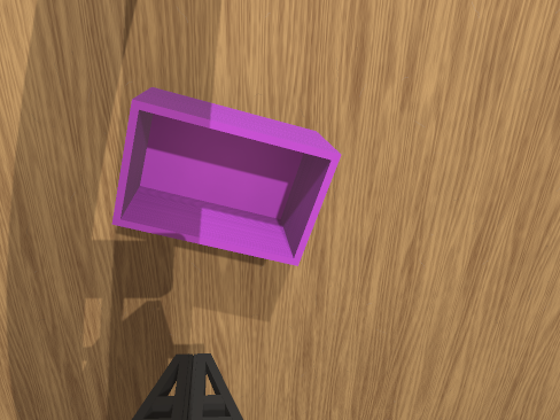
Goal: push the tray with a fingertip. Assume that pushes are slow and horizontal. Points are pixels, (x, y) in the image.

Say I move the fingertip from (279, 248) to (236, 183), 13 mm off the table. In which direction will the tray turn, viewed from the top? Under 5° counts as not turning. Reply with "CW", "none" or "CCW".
CCW
